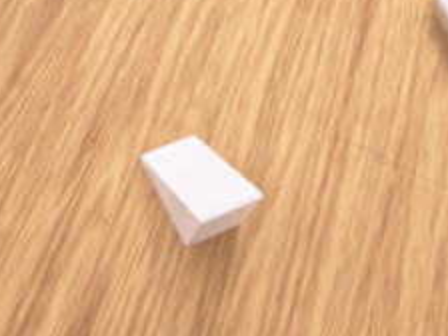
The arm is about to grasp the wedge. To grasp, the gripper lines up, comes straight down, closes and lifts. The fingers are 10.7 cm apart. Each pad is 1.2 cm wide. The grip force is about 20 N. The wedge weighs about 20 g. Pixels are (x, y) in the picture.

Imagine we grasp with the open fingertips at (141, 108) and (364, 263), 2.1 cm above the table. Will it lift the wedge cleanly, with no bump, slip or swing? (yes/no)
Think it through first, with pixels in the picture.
Way in: clear.
The fingers overlap it by 1.0 cm from their tips.
They meet a corner or a slope.
That's too steep for friction to hold.
Answer: no
